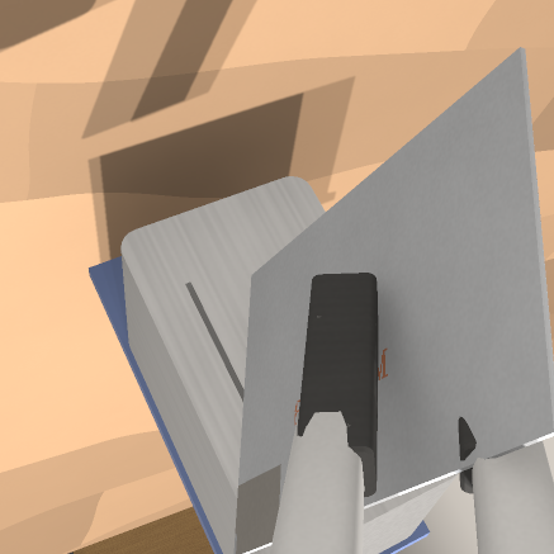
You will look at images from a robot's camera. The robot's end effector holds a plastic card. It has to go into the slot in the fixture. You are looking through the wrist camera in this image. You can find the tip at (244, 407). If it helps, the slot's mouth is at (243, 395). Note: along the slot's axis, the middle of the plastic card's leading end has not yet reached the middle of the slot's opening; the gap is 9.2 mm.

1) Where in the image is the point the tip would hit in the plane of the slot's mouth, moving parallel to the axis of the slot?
(242, 424)
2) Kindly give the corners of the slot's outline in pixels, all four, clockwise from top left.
(187, 288), (192, 286), (305, 513), (299, 516)
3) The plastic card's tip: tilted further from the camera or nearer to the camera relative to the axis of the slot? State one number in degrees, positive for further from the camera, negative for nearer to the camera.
1
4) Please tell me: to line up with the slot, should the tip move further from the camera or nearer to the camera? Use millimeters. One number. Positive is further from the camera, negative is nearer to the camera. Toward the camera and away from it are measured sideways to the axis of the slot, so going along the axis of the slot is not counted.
5.9
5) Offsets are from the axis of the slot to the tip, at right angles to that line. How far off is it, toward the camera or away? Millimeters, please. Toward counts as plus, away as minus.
+5.9 mm
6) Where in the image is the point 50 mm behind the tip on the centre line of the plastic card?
(386, 317)
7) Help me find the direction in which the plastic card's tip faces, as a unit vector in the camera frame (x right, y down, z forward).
[-0.54, 0.41, 0.73]
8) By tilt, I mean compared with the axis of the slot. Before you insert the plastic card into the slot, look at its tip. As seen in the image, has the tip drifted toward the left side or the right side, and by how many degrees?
The left side, 22 degrees
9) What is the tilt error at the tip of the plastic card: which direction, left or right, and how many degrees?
Left, 22°
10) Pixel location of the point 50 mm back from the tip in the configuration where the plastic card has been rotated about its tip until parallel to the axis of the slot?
(265, 284)
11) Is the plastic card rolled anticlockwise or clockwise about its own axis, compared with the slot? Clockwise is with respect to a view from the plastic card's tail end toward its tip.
Clockwise
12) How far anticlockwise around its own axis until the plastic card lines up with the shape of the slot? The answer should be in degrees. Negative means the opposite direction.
27
